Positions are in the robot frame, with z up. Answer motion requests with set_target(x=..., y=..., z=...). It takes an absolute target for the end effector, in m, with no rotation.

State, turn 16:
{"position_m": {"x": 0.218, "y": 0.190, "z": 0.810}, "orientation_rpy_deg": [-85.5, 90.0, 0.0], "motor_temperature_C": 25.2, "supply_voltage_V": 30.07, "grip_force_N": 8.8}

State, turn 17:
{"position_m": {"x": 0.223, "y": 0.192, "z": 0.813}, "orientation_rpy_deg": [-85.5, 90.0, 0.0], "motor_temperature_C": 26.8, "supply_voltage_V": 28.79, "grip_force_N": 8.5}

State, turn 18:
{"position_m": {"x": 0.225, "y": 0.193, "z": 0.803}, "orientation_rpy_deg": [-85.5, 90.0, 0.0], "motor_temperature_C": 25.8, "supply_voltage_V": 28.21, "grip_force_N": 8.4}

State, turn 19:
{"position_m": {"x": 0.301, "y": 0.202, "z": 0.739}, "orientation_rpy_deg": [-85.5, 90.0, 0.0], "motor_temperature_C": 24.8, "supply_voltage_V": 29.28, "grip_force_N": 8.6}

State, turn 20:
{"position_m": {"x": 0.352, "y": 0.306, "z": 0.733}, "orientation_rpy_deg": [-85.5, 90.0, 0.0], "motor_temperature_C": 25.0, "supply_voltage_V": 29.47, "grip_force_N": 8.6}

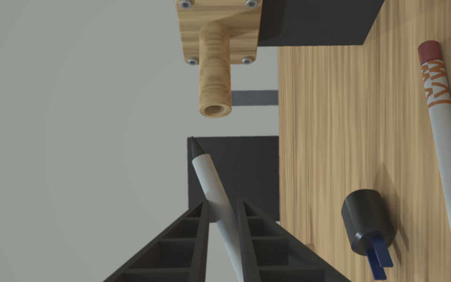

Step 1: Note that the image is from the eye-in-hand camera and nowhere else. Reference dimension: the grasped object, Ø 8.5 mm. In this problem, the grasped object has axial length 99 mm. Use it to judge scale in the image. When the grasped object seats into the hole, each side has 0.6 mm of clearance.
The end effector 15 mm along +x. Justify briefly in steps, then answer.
Now at {"x": 0.352, "y": 0.306, "z": 0.733}
Move by {"x": 0.015, "y": 0.000, "z": 0.000}
x: 0.352 + 0.015 = 0.367
y: 0.306 + 0.000 = 0.306
z: 0.733 + 0.000 = 0.733
So: set_target(x=0.367, y=0.306, z=0.733)

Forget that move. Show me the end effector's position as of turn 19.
{"x": 0.301, "y": 0.202, "z": 0.739}
